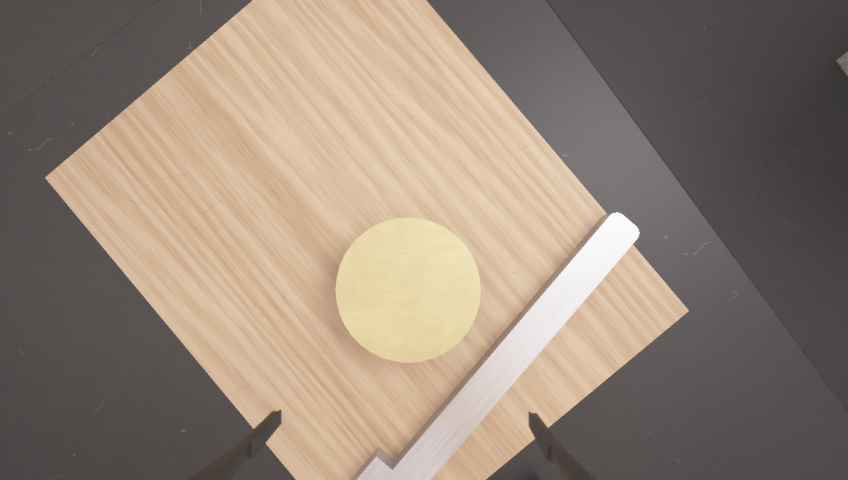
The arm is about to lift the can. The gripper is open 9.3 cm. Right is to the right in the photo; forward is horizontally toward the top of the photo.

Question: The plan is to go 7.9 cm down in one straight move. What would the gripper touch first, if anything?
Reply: Nothing
